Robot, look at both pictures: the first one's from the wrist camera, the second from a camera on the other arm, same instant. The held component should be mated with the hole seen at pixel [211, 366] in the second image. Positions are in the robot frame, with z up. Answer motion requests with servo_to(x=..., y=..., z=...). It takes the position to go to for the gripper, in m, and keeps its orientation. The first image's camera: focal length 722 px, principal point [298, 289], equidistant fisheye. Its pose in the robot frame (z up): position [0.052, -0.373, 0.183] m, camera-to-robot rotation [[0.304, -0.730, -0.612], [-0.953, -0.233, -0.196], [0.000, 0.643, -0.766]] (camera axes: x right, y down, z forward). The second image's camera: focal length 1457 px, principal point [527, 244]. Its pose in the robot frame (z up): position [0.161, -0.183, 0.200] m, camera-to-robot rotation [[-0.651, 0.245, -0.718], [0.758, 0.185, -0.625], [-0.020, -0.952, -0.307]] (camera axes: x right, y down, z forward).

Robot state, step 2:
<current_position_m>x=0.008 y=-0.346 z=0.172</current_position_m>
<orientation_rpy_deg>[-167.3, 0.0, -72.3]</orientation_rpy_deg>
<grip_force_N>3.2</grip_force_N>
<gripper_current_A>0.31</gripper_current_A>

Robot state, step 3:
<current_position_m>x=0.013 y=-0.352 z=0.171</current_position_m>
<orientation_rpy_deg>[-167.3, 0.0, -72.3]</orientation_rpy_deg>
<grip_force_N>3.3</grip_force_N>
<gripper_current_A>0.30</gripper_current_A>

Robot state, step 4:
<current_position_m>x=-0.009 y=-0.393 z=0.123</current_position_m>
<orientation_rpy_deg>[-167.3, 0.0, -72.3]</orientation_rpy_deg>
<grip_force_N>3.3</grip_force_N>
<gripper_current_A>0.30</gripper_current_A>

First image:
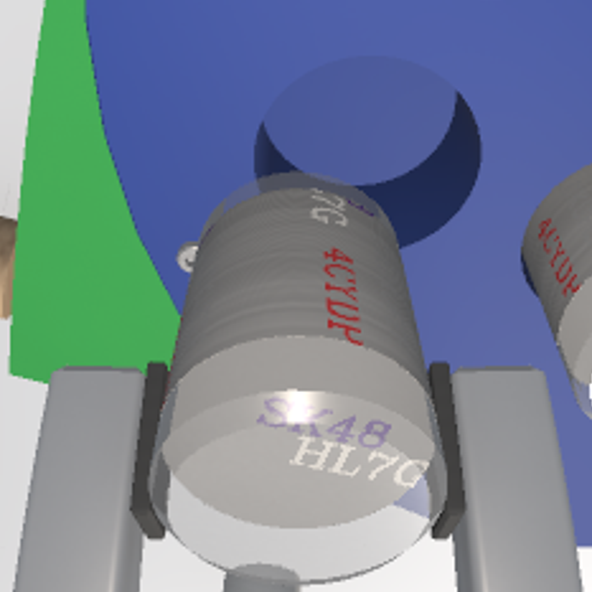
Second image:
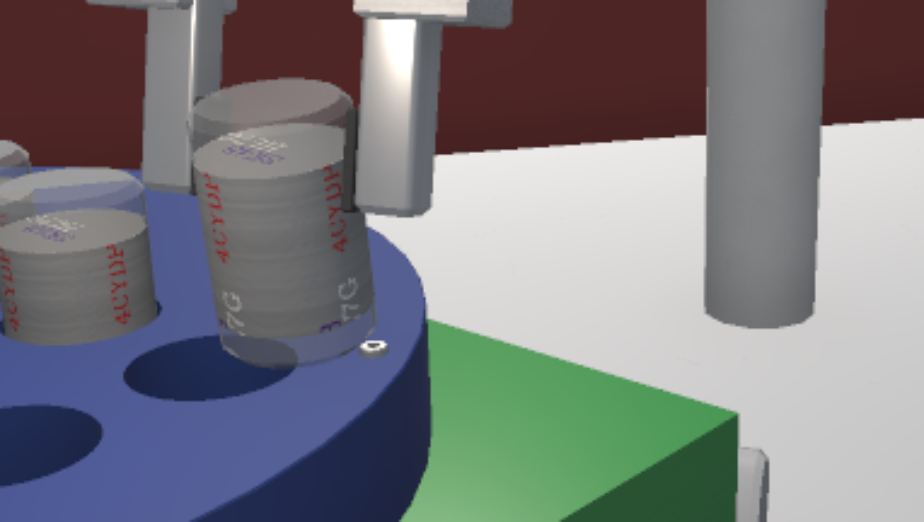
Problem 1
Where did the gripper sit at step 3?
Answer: x=0.013 y=-0.352 z=0.171

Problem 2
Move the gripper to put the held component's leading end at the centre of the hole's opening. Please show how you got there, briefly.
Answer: Now at x=-0.009 y=-0.393 z=0.123
Move by x=0.018 y=-0.005 z=-0.001
x: -0.009 + 0.018 = 0.009
y: -0.393 - 0.005 = -0.398
z: 0.123 - 0.001 = 0.122
Final answer: servo_to(x=0.009, y=-0.398, z=0.122)

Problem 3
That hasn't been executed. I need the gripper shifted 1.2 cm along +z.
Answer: servo_to(x=-0.009, y=-0.393, z=0.135)

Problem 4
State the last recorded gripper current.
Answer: 0.30 A
